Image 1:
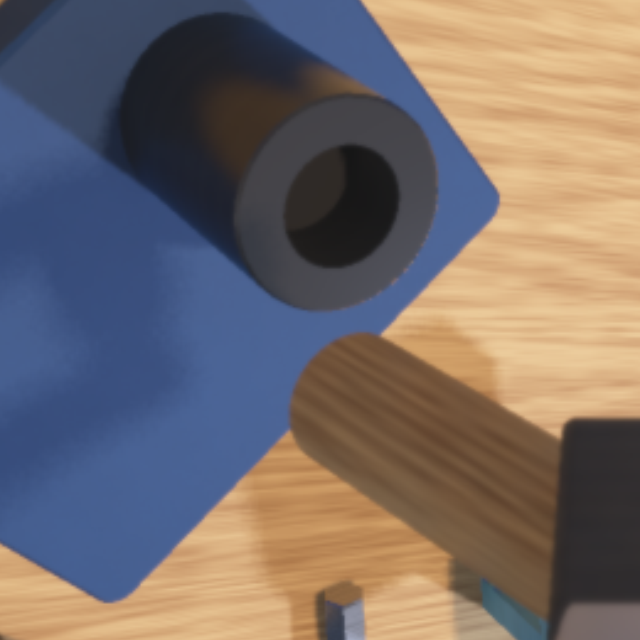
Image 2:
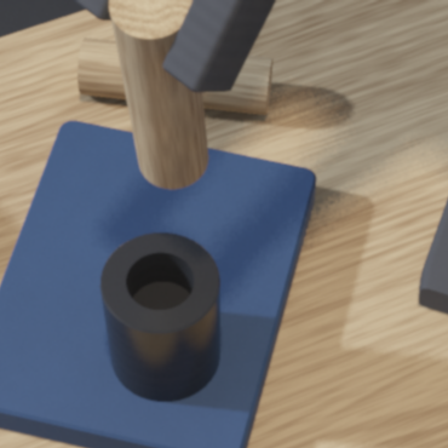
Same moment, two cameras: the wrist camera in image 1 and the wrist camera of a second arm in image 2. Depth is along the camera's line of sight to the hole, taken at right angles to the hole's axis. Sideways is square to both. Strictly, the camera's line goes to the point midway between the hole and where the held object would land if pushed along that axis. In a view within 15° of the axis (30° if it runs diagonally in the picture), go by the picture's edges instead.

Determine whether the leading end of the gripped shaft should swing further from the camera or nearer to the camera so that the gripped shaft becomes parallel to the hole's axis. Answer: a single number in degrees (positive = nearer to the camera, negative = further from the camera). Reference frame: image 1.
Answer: -2
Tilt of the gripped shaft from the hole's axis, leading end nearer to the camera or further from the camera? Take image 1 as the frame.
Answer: Nearer
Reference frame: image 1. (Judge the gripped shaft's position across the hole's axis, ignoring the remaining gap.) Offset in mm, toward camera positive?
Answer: 1 mm
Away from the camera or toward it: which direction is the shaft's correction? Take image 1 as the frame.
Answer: Away from the camera.
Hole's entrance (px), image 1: (343, 207)
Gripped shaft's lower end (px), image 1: (349, 399)
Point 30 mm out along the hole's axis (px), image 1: (495, 320)
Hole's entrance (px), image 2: (160, 281)
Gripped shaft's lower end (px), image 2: (173, 158)
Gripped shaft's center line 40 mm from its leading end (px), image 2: (155, 35)
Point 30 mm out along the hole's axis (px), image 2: (153, 195)
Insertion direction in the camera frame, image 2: [-0.01, 0.43, 0.90]
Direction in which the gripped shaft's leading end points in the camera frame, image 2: [0.03, 0.32, 0.95]
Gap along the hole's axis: 22 mm
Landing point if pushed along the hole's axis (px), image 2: (176, 222)
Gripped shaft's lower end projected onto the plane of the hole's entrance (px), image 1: (249, 308)
